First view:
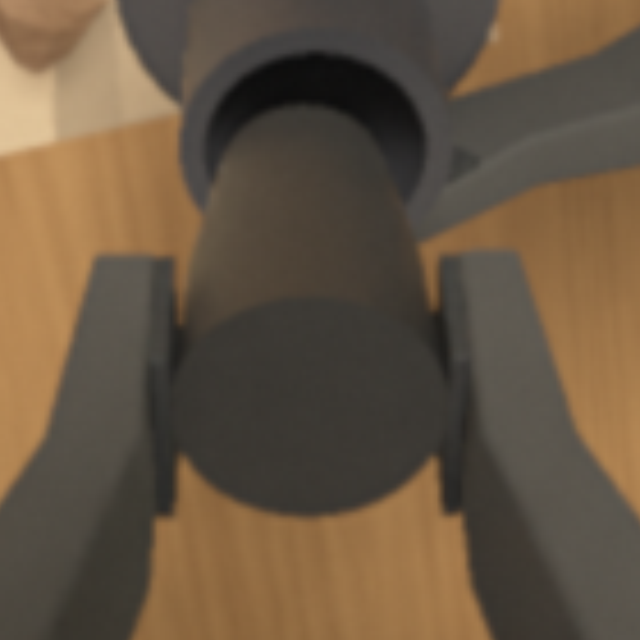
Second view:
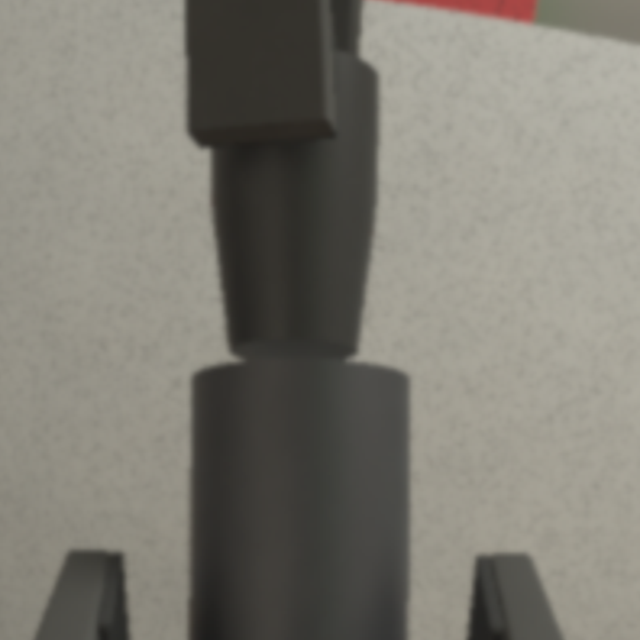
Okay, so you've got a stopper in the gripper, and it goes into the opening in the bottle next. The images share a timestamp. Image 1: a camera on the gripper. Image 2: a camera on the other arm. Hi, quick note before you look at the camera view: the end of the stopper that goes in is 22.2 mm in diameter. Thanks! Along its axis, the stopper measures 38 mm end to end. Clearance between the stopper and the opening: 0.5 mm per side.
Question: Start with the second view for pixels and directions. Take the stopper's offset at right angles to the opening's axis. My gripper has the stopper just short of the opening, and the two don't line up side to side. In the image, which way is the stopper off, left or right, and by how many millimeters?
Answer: Left, 1.0 mm
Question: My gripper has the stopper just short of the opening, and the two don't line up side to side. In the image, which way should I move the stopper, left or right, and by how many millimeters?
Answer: Right, 1.0 mm
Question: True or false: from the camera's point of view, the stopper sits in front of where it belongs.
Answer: False
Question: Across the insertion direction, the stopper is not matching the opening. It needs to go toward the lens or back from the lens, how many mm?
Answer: Toward the lens, 1.5 mm.
